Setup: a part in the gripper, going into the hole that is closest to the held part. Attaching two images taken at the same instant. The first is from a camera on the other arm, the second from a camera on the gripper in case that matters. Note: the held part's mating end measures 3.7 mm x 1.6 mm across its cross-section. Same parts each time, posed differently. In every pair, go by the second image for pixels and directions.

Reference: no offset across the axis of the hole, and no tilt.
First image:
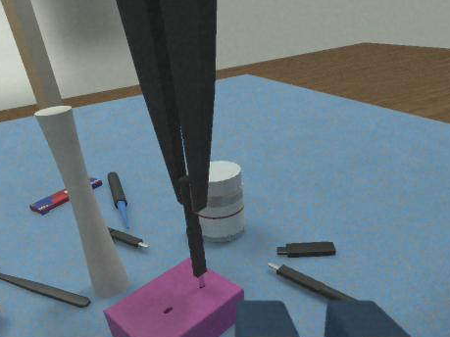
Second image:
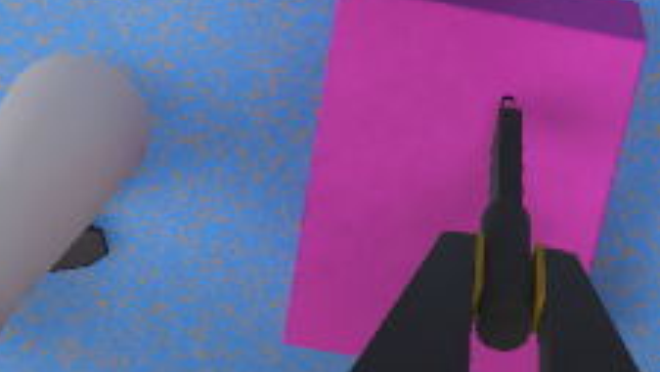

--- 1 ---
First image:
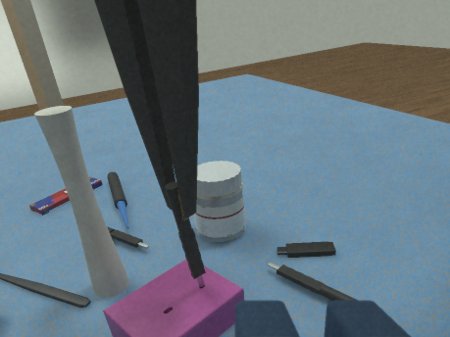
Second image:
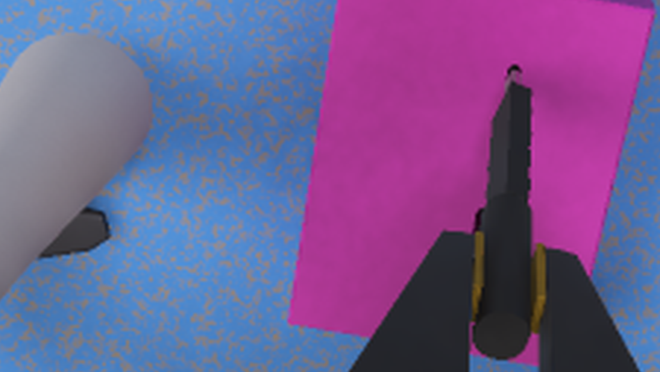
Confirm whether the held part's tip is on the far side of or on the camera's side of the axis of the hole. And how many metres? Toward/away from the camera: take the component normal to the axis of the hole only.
0.0001 m to the camera's side

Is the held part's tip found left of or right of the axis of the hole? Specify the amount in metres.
0.0001 m left

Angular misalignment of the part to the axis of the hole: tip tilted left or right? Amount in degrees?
2° right

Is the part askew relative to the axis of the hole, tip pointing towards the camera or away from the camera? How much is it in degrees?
7° towards

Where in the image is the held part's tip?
(512, 77)

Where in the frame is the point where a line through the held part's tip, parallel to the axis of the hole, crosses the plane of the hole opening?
(512, 76)

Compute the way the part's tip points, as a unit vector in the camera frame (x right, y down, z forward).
[0.02, -0.51, 0.86]

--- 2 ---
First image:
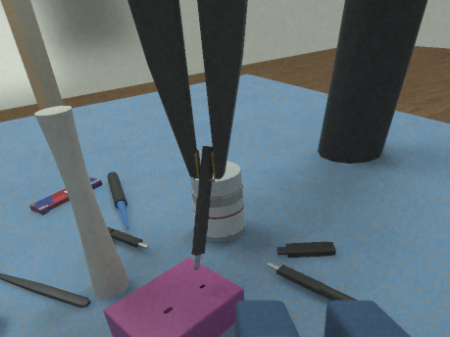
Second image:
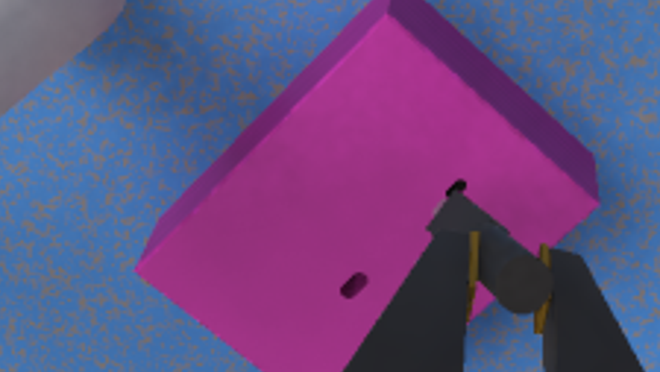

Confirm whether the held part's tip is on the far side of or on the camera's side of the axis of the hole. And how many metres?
0.0018 m to the camera's side

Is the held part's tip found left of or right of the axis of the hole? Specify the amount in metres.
0.0024 m left

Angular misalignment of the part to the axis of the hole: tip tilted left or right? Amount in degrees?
9° left

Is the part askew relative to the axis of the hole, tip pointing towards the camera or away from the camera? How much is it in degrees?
19° away

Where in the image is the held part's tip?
(440, 207)

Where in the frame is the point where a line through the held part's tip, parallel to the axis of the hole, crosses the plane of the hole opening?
(443, 178)

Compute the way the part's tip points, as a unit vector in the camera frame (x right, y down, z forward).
[-0.19, -0.13, 0.97]

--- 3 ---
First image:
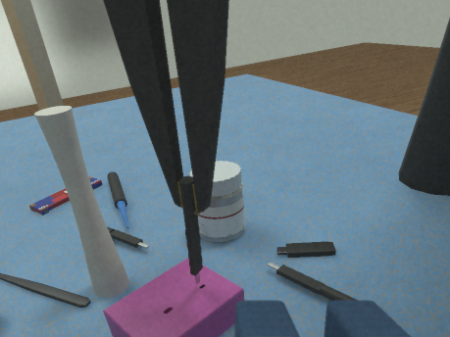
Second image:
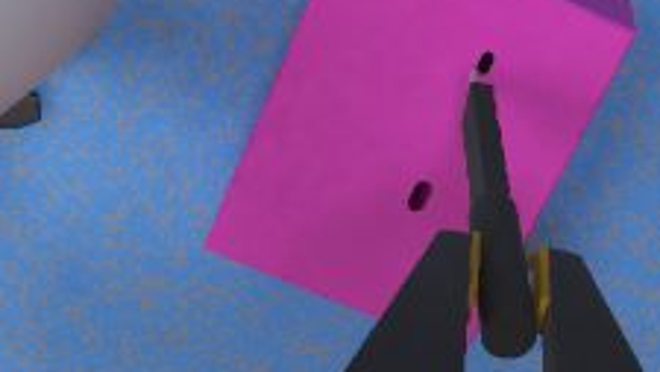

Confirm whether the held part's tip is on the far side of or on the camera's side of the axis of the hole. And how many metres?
0.0012 m to the far side

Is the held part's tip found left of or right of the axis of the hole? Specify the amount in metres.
0.0018 m left

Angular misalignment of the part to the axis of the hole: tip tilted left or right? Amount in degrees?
5° left

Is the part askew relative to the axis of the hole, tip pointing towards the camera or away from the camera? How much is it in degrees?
5° towards

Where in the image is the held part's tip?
(473, 77)

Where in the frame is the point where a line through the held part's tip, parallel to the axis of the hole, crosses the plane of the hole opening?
(473, 69)

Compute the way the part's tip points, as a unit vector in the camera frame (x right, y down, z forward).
[-0.09, -0.51, 0.86]

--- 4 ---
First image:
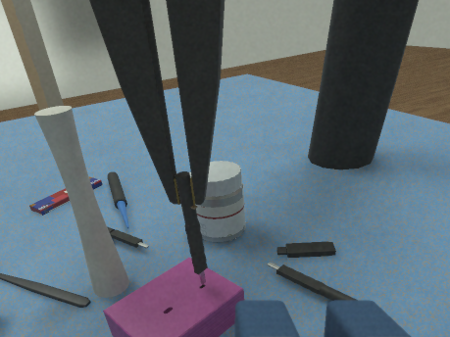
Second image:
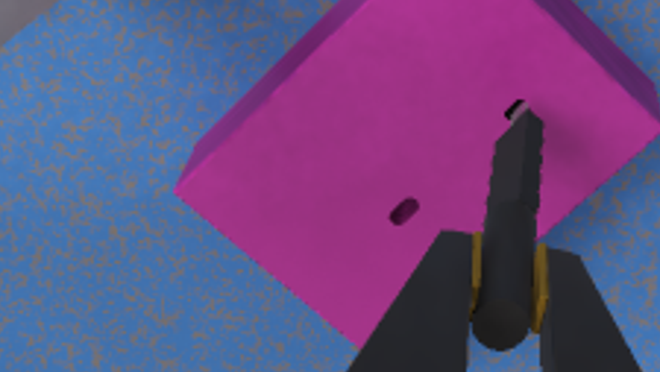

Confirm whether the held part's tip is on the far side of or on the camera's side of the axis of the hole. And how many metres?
0.0008 m to the camera's side

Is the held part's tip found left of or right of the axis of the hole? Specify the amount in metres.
0.0010 m right

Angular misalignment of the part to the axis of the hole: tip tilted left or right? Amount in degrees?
2° right

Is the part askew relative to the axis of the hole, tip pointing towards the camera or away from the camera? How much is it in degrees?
0°

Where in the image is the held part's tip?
(521, 109)

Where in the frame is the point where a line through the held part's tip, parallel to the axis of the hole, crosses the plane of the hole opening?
(521, 105)

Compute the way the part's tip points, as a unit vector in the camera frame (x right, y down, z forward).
[0.04, -0.42, 0.91]
